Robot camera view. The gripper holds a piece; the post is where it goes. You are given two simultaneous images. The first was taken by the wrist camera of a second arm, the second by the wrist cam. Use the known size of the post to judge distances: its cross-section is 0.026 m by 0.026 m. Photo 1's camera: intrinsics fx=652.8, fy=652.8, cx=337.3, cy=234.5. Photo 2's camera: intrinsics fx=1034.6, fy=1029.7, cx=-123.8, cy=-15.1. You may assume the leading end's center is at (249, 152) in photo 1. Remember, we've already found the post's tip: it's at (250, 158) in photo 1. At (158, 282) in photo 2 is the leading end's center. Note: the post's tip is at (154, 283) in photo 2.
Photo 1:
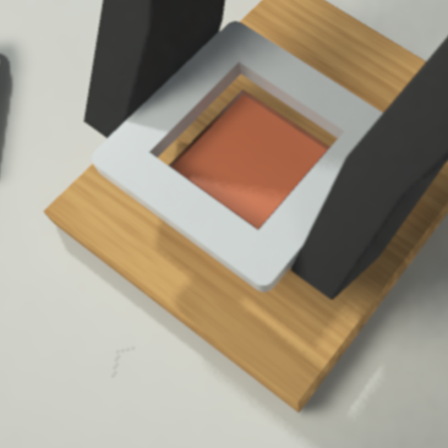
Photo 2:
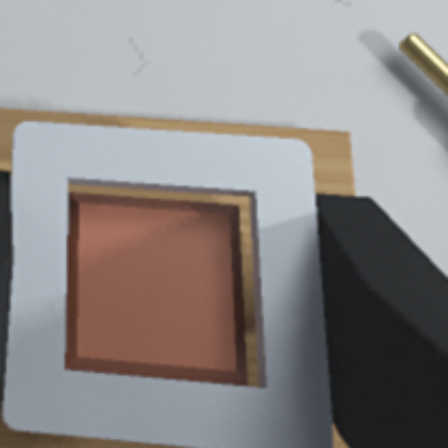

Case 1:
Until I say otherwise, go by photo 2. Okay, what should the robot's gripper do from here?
It's lined up and straight, so guide it straight on.
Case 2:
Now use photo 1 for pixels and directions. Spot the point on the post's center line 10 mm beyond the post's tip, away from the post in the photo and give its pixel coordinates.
(246, 131)
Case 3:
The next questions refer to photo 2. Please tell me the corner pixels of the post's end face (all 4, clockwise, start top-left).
(79, 202), (229, 214), (236, 371), (77, 356)
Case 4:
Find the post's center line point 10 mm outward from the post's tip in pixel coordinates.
(167, 273)
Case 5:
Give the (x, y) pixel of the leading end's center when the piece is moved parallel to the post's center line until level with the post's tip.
(154, 284)
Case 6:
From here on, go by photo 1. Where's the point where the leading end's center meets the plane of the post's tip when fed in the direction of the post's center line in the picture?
(250, 158)
